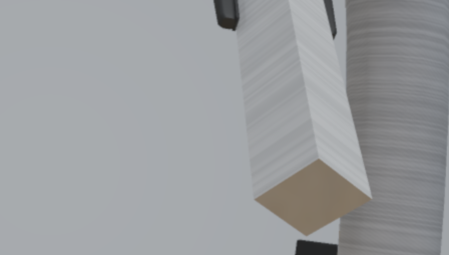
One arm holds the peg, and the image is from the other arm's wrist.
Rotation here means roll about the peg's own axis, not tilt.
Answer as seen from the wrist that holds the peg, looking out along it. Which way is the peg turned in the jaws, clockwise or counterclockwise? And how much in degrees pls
counterclockwise, 32°
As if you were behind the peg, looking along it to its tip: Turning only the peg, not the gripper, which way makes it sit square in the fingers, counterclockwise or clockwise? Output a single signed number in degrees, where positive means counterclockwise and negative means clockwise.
-32
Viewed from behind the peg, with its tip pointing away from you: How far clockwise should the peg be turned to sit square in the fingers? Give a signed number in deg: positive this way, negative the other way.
32
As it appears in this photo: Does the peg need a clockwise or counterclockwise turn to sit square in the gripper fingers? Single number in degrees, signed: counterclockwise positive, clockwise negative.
32
